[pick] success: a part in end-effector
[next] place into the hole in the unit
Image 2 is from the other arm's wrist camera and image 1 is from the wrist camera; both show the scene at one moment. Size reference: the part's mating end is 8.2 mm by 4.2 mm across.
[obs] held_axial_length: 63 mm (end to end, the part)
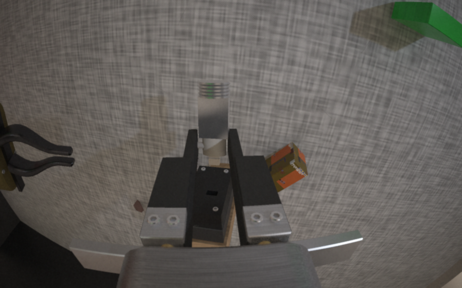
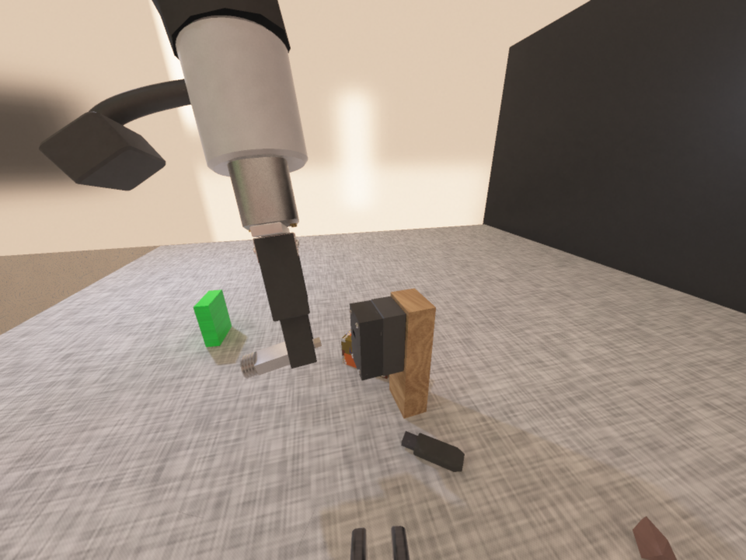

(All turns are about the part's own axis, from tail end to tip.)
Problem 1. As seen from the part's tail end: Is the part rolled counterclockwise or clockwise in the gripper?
clockwise
